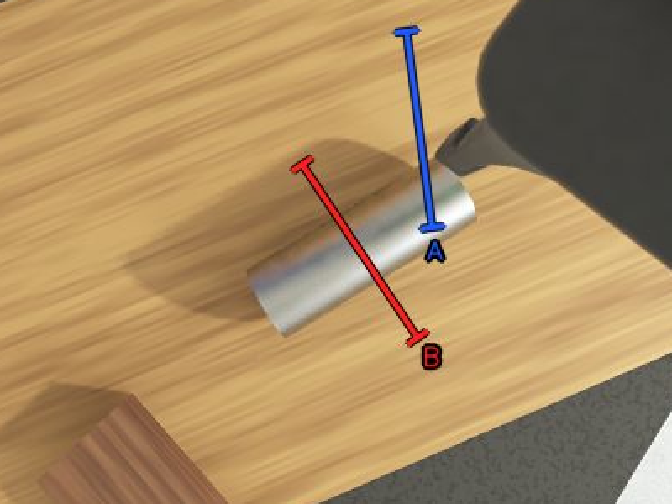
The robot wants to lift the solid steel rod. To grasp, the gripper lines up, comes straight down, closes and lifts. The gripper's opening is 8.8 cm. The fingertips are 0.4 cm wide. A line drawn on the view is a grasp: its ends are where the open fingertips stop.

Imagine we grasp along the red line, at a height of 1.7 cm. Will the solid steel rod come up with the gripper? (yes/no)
yes
